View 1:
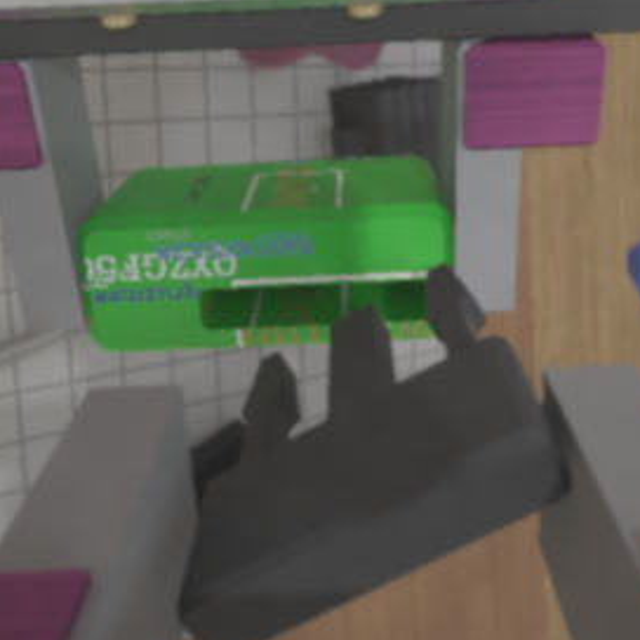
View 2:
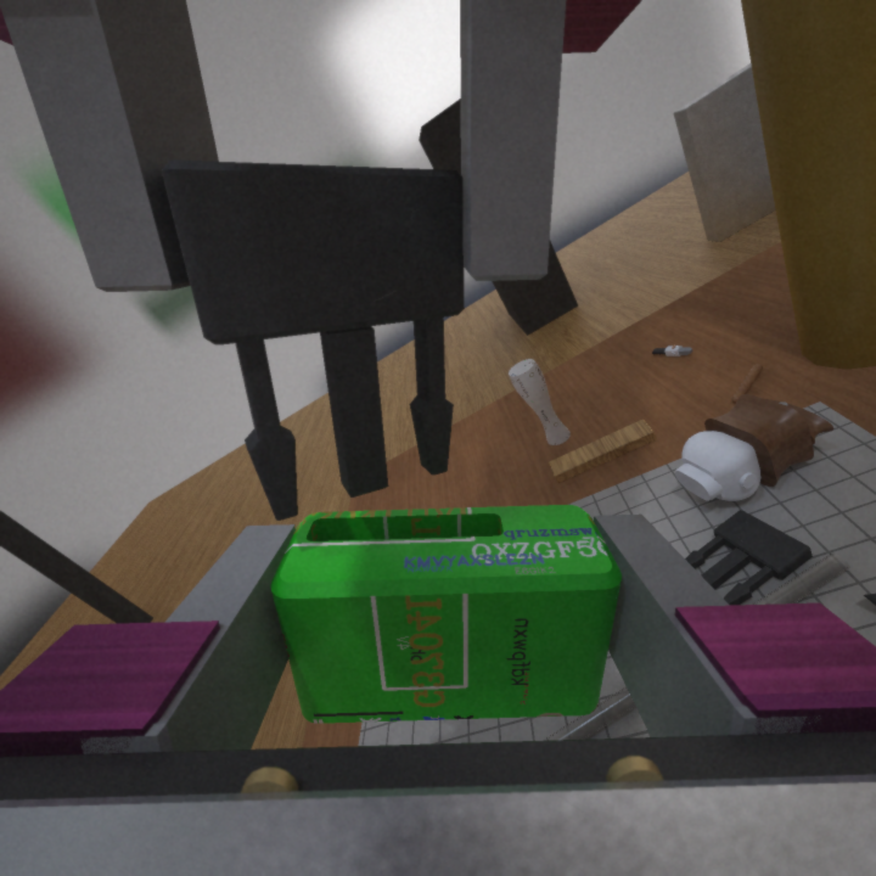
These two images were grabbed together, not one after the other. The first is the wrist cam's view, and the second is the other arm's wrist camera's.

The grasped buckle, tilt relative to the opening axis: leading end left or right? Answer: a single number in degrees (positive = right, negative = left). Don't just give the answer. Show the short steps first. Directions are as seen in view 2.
Leading end at (364, 486)
50 mm back along its center line: (328, 175)
If it were straight, that would be at (328, 175)
The difference has a component of 0.0 px right
At about 7.43 px/mm, that's 0.0 / 7.43 = 0.0 mm
Its tail end leans asin(0.0 / 50) = 0° that way
=> 0
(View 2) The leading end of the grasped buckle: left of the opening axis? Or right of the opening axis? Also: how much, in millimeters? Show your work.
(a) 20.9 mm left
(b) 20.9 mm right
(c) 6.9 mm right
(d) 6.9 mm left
Leading end at (364, 486), opening at (405, 526)
Gap along the axis ≈ 9.4 mm
Pushed straight in, it lands at (369, 528)
Its miss has a component of 36.0 px left
Scale that way ≈ 5.21 px/mm
Offset = 36.0 / 5.21 = 6.9 mm
=> d
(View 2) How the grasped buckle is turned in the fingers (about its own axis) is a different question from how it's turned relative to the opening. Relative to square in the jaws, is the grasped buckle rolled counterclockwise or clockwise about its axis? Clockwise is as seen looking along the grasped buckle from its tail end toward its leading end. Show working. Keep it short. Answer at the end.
Across its leading end, its midline runs from (273, 512) to (441, 465)
Square in the fingers, that would run from (277, 489) to (452, 484)
So it's rolled about 27° counterclockwise
=> Counterclockwise
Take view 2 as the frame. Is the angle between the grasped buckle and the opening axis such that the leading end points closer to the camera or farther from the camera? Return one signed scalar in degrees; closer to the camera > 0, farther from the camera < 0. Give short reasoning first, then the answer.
Leading end at (364, 486)
50 mm back along its center line: (328, 175)
If it were straight, that would be at (328, 175)
The difference has a component of 0.0 px closer to the camera
At about 0.97 px/mm, that's 0.0 / 0.97 = 0.0 mm
Its tail end leans asin(0.0 / 50) = 0° that way
=> 0
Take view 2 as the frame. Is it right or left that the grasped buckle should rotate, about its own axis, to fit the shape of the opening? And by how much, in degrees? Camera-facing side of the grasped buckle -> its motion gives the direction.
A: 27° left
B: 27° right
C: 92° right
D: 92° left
A
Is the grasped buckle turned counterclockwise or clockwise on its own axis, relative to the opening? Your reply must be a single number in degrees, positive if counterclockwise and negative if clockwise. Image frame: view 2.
27
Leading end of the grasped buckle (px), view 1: (360, 326)
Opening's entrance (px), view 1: (315, 305)
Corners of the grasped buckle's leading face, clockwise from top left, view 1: (258, 360), (446, 260), (464, 291), (278, 389)
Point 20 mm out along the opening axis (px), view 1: (311, 362)
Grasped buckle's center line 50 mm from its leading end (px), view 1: (370, 550)
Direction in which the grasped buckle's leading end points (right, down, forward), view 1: [-0.02, -0.30, 0.95]
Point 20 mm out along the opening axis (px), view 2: (398, 433)
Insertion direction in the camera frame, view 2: [0.03, 0.91, 0.41]
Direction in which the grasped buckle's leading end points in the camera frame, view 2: [0.03, 0.91, 0.41]
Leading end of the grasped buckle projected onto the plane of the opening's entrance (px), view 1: (359, 302)
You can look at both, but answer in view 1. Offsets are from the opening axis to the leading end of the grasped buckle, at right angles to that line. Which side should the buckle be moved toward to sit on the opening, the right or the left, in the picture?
left
